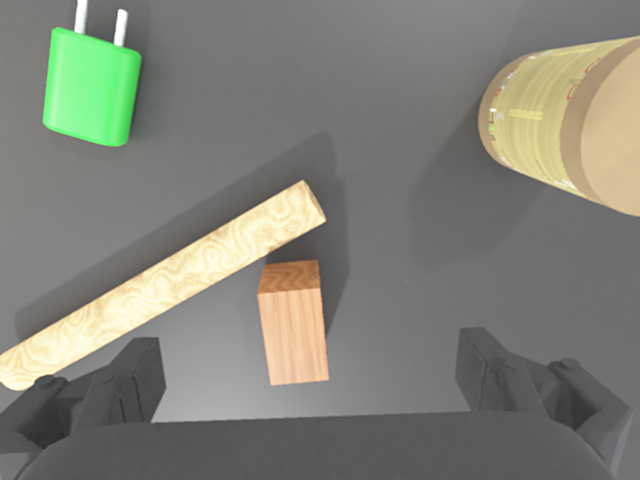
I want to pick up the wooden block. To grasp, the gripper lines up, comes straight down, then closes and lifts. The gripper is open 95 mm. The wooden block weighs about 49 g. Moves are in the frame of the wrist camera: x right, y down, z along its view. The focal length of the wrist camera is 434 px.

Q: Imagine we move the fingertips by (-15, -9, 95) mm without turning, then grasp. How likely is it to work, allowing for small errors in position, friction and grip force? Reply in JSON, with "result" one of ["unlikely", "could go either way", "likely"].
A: {"result": "could go either way"}
